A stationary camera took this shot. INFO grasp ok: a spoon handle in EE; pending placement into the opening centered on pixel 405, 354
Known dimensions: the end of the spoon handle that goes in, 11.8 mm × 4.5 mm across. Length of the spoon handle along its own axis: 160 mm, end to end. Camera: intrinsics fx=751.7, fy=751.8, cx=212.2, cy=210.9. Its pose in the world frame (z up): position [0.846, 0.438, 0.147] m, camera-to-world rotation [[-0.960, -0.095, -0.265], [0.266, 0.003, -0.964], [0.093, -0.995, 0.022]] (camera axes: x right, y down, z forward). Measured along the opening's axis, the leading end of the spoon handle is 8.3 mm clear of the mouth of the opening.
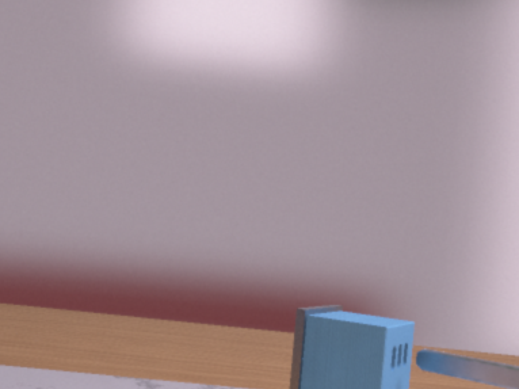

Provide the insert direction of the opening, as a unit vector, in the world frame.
[0.68, -0.73, 0.00]

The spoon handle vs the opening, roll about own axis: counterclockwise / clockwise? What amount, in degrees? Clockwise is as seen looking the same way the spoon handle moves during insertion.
Can't tell exactly from this view: probably between 6° clockwise and 23° counterclockwise. I'd look again from closer, or from another side.

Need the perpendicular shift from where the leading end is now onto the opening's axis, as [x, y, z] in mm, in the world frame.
[-3.6, -3.3, -0.1]

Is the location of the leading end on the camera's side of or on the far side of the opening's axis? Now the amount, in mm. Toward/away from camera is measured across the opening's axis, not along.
Can't tell exactly from this view: probably between 11.0 mm to the camera's side and 0.0 mm. A closer look or another angle would help.

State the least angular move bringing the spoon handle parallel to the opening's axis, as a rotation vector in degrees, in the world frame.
[-1, -1, 18]

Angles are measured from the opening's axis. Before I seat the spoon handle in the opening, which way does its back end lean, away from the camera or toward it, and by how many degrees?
Toward the camera, by 17 degrees.

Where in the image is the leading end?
(417, 358)

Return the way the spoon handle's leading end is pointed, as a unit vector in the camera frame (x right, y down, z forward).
[-0.65, -0.03, 0.76]

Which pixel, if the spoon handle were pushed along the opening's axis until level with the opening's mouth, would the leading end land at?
(402, 355)

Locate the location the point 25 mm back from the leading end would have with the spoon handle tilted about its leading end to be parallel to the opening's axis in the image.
(465, 366)
